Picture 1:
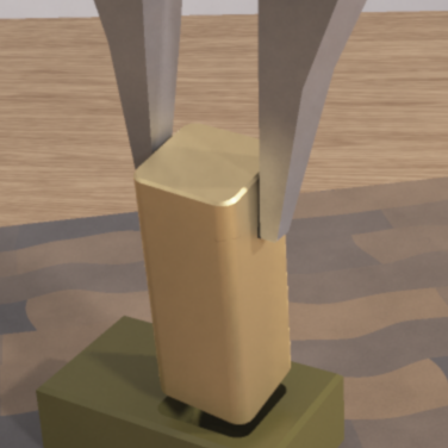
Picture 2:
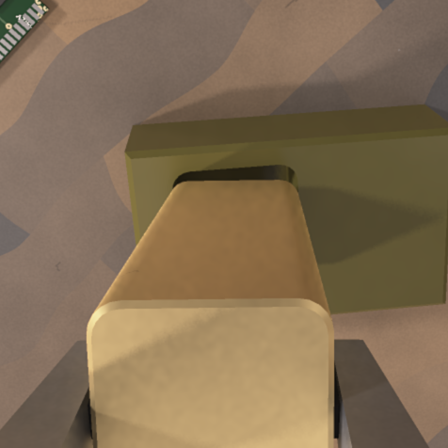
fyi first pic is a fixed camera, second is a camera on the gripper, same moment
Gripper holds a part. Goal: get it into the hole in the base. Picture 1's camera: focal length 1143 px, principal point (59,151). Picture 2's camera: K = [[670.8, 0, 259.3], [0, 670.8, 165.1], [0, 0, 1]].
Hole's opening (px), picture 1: (222,398)
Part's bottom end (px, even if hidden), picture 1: (225,377)
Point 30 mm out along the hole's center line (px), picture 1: (217,322)
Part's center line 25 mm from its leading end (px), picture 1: (221,322)
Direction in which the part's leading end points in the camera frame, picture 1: [0.14, 0.83, 0.54]
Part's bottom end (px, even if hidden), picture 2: (235,242)
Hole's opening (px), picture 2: (238,225)
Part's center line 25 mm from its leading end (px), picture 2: (231,271)
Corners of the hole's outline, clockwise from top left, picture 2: (170,173), (297,163), (300,275), (181,285)
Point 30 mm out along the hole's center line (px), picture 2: (245,277)
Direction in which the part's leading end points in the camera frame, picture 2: [0.00, -0.17, 0.99]
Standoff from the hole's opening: 0.0084 m
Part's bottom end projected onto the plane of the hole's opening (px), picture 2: (233,229)
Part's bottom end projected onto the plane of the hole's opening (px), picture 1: (227,398)
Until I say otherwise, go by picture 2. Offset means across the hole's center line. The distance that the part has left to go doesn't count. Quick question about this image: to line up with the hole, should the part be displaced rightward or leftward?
It should be displaced rightward.
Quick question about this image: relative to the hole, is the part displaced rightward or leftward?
It's displaced leftward.
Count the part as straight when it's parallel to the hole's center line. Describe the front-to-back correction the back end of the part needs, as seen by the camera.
Leaning away from the camera
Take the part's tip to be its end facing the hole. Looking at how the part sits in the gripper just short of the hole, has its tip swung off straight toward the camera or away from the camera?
Its tip has swung 11° away from the camera.
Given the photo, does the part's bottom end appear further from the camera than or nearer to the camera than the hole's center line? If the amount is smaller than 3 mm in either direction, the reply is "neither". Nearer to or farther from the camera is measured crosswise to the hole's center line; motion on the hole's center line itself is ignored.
neither
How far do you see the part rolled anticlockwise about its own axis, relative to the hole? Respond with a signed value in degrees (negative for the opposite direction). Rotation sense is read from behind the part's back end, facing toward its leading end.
-2
